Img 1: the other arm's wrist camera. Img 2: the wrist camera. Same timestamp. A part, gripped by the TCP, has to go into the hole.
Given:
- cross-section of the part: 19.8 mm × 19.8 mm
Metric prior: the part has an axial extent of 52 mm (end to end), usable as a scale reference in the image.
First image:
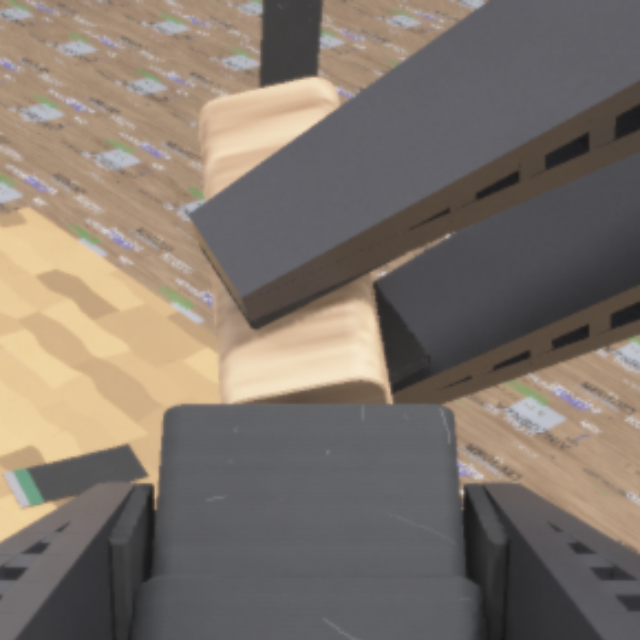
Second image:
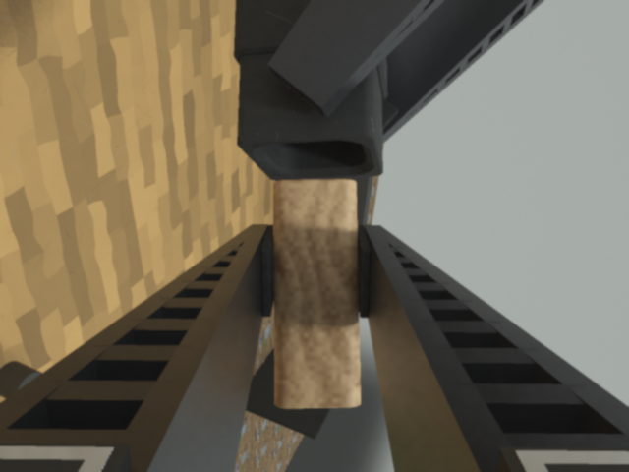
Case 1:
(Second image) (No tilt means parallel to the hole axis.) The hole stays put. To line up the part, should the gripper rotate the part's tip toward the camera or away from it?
Rotate the tip 6° away from the camera.
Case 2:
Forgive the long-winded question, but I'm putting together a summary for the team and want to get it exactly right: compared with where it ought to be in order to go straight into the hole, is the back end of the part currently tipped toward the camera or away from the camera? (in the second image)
Away
